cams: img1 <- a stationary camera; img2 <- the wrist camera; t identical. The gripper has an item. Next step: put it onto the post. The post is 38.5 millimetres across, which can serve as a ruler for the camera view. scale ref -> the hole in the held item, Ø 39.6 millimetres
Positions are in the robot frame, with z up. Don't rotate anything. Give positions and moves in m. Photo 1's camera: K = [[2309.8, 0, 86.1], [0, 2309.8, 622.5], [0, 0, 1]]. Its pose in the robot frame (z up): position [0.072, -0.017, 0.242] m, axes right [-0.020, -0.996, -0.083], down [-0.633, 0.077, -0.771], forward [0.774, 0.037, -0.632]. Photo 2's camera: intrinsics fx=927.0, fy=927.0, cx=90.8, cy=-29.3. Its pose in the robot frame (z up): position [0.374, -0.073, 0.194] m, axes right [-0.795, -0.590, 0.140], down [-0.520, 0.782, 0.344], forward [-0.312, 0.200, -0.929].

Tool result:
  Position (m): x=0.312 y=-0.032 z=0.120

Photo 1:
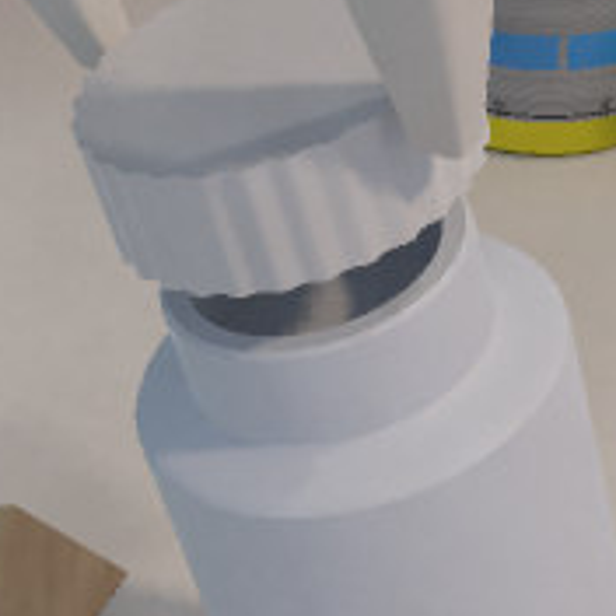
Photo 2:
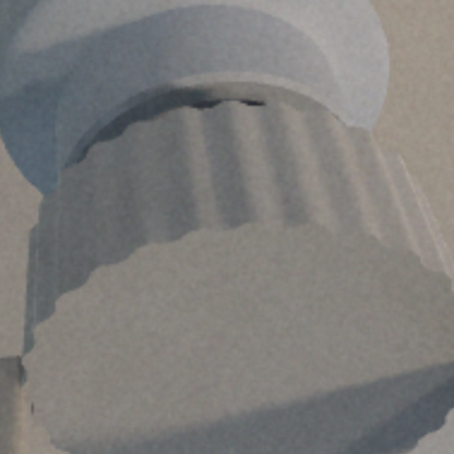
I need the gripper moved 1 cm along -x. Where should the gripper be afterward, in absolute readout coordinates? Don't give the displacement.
x=0.302 y=-0.032 z=0.120
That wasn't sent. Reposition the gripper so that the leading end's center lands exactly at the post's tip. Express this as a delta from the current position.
x=0.000 y=-0.001 z=-0.010
